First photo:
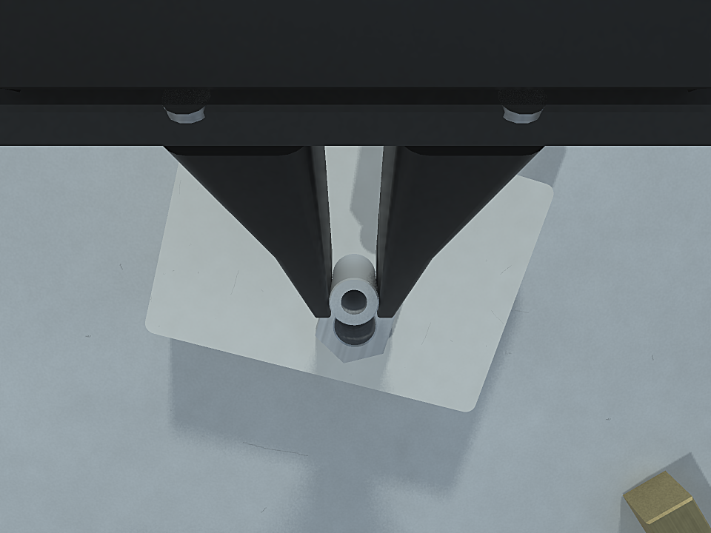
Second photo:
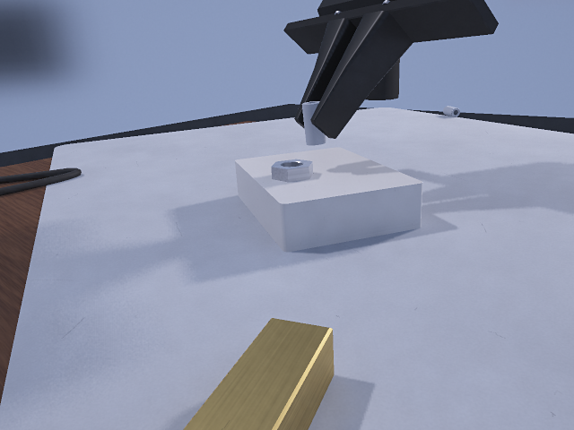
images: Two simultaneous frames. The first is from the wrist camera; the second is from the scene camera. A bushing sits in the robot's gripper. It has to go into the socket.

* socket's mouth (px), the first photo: (355, 326)
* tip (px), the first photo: (354, 274)
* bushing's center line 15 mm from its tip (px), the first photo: (354, 295)
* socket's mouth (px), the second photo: (292, 164)
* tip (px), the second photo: (316, 143)
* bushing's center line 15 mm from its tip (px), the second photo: (313, 111)
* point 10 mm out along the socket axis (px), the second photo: (290, 142)
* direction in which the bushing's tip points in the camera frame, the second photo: [0.12, 0.94, 0.32]
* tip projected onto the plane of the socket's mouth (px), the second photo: (316, 158)
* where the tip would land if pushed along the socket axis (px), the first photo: (352, 267)

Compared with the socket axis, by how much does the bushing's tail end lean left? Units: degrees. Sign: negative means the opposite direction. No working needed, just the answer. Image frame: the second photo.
4

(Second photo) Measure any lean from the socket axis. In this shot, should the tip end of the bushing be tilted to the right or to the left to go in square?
It should be tilted to the left.

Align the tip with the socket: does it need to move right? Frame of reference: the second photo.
no

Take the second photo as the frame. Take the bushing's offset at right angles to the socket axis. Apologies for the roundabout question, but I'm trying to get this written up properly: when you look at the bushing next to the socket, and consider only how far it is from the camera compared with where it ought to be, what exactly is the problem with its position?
It's too far from the camera

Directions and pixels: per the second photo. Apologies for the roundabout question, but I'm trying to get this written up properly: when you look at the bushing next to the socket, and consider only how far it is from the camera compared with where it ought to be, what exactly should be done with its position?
Move it closer to the camera

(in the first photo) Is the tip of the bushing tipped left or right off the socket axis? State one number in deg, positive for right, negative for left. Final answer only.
2
